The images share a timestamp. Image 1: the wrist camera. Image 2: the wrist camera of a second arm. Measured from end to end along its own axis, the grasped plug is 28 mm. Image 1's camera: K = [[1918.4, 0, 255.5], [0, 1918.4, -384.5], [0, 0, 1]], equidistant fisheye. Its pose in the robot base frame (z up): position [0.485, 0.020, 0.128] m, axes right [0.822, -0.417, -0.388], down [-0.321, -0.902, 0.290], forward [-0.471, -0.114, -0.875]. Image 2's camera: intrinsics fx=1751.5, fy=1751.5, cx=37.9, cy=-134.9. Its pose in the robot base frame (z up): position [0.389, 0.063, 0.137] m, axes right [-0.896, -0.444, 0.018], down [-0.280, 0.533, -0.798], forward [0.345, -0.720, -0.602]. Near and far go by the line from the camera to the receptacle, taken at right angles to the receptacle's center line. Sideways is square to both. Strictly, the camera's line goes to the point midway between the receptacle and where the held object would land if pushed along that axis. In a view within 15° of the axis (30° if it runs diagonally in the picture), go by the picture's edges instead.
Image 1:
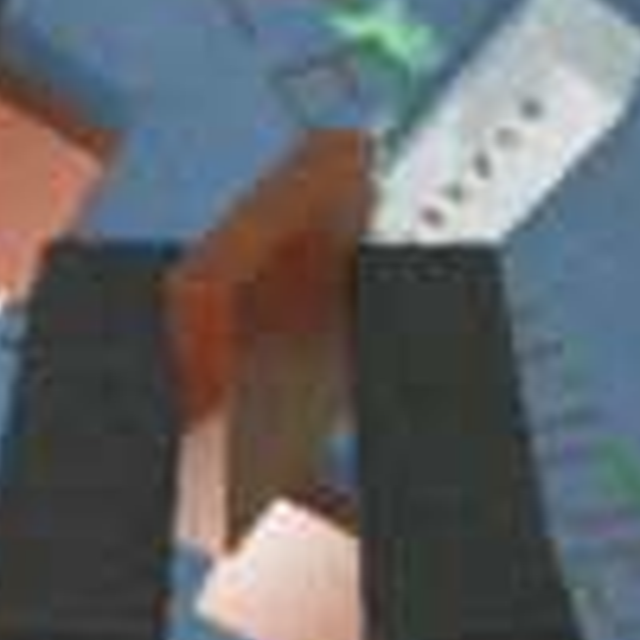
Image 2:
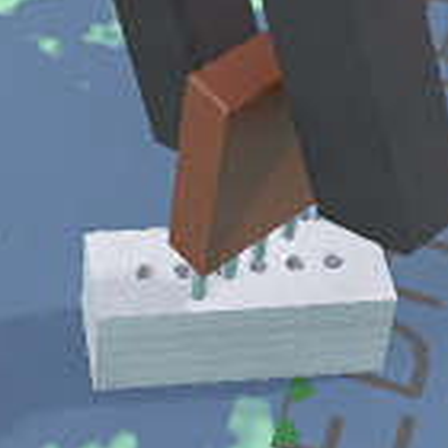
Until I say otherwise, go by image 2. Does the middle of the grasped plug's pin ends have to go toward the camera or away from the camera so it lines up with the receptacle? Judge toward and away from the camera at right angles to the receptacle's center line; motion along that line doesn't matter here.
Away
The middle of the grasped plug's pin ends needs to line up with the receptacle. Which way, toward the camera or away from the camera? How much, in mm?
Away, 4 mm
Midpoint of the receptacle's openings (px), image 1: (468, 180)
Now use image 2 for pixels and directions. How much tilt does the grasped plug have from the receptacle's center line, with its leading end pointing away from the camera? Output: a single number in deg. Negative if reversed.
5
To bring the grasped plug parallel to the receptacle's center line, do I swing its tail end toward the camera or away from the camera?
Away
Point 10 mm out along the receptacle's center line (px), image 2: (248, 191)
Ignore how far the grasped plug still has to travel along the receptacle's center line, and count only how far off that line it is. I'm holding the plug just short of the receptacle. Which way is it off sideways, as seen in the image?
Right.
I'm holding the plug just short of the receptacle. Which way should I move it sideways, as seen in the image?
Left.
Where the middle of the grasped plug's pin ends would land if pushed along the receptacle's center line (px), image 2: (264, 300)
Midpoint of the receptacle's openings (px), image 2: (238, 265)
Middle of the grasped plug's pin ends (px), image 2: (273, 243)
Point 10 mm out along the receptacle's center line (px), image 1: (427, 253)
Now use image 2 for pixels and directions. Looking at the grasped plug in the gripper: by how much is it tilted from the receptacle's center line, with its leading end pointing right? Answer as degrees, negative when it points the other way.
-1
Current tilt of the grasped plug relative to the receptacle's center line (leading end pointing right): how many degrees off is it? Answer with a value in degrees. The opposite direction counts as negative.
-1
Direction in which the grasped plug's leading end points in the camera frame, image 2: [-0.02, 0.74, 0.67]
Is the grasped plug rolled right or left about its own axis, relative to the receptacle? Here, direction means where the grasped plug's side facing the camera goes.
Right
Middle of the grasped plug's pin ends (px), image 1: (380, 215)
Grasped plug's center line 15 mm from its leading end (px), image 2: (293, 135)
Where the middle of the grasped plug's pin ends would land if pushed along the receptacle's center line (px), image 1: (414, 160)
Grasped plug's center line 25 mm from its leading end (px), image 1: (220, 401)
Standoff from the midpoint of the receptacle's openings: 8 mm
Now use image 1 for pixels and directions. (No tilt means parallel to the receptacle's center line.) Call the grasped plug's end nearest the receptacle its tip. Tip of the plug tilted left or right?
Right
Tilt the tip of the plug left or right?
Left
